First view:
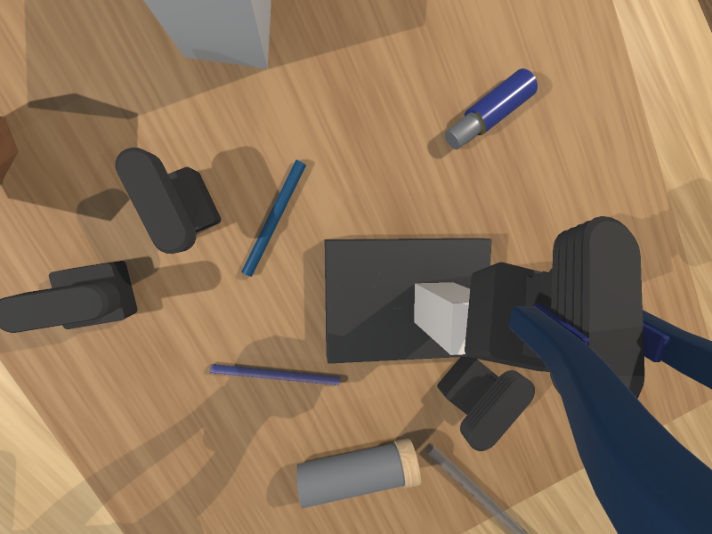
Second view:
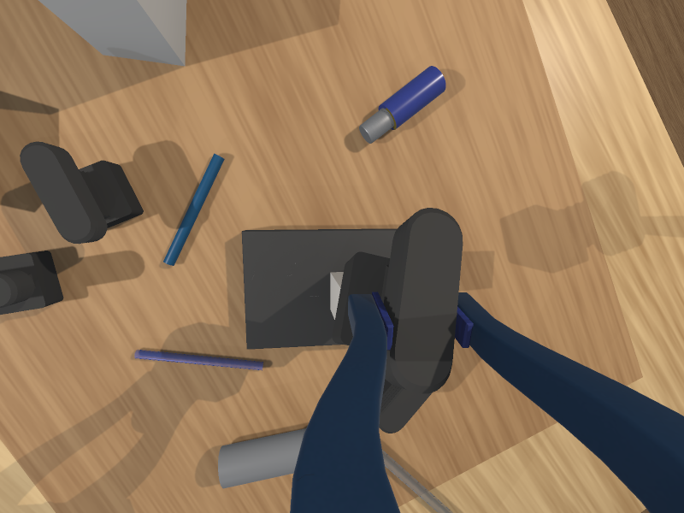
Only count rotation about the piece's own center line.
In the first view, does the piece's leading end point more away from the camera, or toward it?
away
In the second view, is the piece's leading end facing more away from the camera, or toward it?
away
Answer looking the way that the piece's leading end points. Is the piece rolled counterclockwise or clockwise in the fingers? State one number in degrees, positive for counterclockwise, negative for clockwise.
-12
